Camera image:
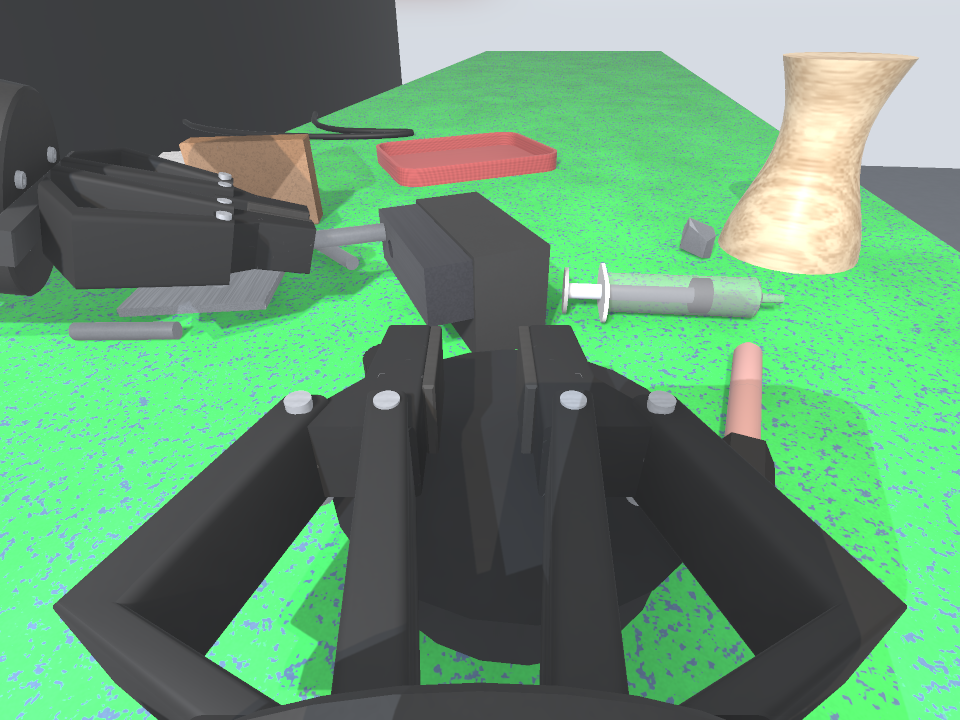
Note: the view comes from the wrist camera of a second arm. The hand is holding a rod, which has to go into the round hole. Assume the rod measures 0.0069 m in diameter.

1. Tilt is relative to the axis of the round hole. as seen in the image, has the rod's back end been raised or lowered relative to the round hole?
it's been raised.
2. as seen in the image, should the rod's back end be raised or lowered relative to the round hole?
it should be lowered.
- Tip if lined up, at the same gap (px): (389, 249)
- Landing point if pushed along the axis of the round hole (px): (385, 231)
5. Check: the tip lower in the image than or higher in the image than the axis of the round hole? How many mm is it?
7 mm higher
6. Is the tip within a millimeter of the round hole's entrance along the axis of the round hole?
Yes
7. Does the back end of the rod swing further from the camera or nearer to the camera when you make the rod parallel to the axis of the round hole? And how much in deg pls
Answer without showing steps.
4° nearer
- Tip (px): (384, 231)
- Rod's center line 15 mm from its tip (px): (346, 236)
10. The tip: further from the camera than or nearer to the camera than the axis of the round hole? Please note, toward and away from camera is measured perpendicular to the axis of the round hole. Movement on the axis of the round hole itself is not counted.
Further
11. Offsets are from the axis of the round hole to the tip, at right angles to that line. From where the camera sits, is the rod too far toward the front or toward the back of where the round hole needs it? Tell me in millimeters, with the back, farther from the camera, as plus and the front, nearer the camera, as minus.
+4 mm
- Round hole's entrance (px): (390, 248)
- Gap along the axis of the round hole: 0 mm
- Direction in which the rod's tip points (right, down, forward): [0.95, -0.18, 0.24]
